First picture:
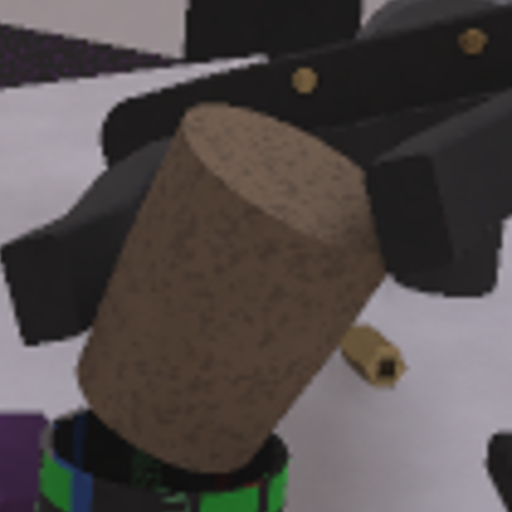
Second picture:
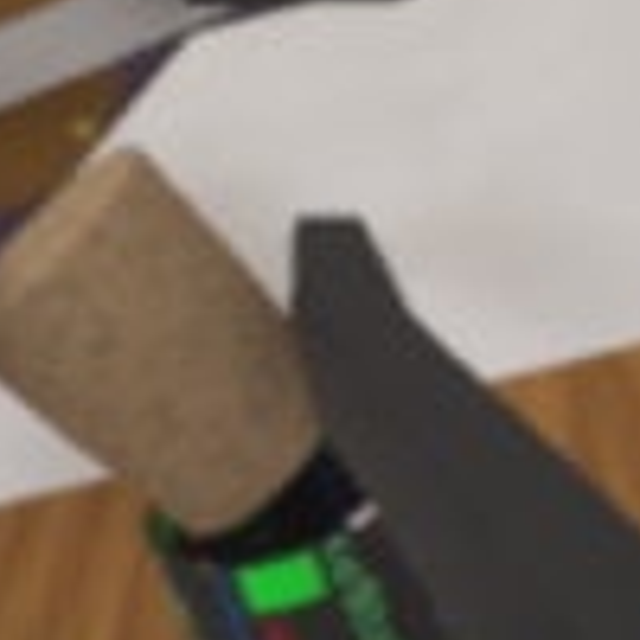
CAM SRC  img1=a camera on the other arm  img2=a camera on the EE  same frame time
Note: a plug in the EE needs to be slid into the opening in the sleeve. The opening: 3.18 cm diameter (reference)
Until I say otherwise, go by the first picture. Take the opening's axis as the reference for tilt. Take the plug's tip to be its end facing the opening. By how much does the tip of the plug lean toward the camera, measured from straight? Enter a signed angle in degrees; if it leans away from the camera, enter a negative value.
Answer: -11°
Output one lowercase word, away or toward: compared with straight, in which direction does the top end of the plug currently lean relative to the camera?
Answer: toward
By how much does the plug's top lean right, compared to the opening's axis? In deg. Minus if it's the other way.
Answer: 22
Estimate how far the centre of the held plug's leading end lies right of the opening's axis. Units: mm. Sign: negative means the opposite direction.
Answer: -0.3
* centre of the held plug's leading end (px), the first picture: [166, 406]
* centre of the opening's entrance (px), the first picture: [165, 445]
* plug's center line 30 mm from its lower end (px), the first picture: [267, 230]
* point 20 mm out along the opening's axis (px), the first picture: [176, 307]
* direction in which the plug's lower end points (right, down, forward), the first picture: [-0.43, 0.79, 0.44]
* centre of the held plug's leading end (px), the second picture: [258, 448]
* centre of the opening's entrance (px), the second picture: [270, 485]
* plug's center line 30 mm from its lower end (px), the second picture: [90, 288]
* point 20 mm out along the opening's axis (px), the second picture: [219, 354]
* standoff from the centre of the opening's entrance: 5.7 mm
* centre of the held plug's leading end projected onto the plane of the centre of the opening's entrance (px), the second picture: [272, 485]
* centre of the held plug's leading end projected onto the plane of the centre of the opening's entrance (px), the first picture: [163, 444]
